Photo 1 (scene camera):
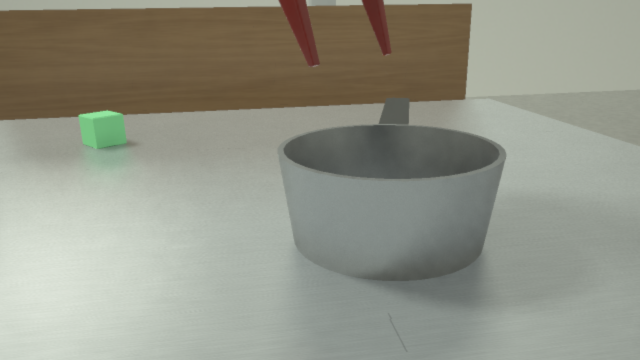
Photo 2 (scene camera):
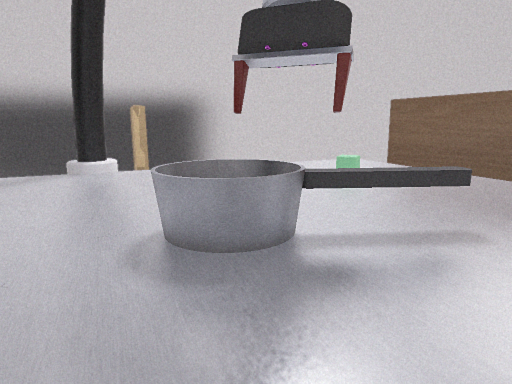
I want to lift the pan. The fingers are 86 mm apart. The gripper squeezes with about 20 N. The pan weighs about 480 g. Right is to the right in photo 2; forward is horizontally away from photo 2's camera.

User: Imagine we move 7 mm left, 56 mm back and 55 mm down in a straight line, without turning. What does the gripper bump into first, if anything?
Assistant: Nothing
